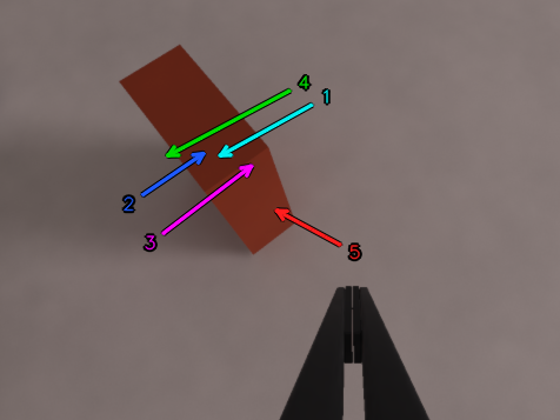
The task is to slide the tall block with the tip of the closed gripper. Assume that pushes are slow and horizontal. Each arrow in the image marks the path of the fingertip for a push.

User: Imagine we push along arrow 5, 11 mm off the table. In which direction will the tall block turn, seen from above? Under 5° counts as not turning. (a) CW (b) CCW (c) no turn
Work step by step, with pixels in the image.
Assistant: The push goes from [339, 244] to [277, 210].
In the image, it goes mostly left.
The center of mass is at [221, 163]. Projected to the push's height, it's at [237, 190].
The push's line passes through the center of mass.
Pushing left, through the center of mass, slides it with almost no turn.
Answer: c
